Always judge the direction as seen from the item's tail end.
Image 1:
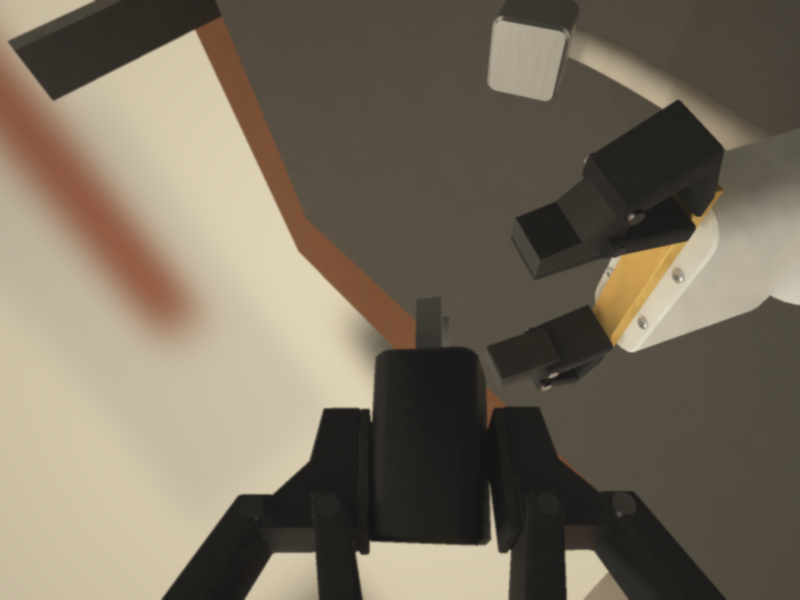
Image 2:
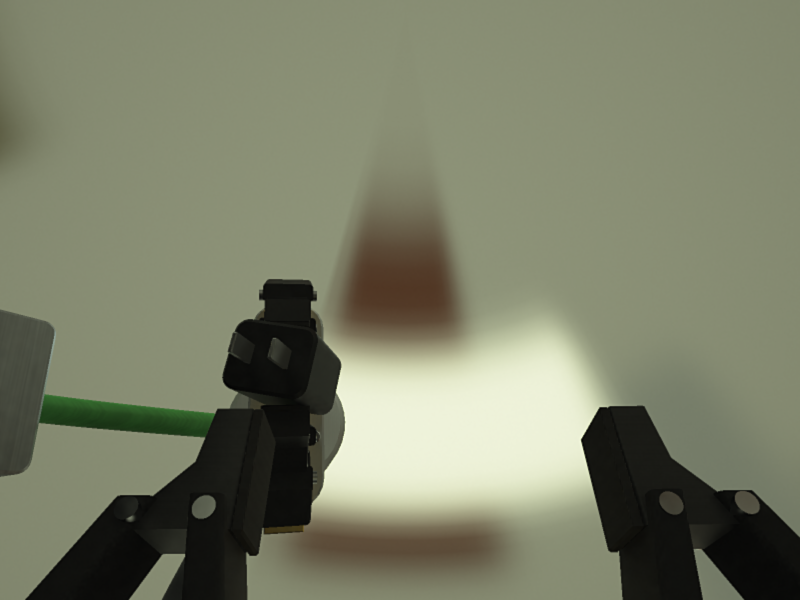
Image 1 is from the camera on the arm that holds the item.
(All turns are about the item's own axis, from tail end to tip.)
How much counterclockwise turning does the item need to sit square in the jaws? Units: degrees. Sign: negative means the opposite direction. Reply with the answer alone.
-14
